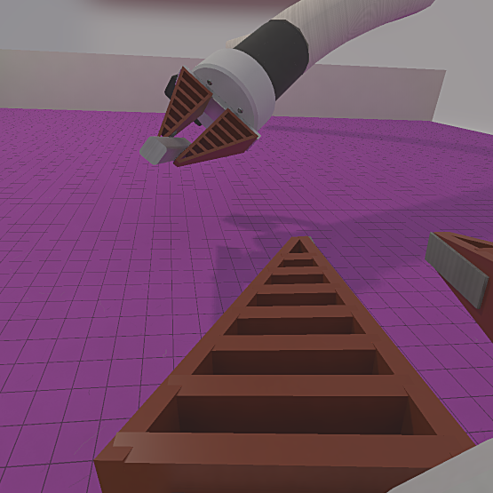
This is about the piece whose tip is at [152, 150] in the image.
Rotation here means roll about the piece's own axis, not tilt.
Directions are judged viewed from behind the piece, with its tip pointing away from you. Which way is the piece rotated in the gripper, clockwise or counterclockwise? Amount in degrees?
4 degrees clockwise

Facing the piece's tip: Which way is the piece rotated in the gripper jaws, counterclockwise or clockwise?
counterclockwise
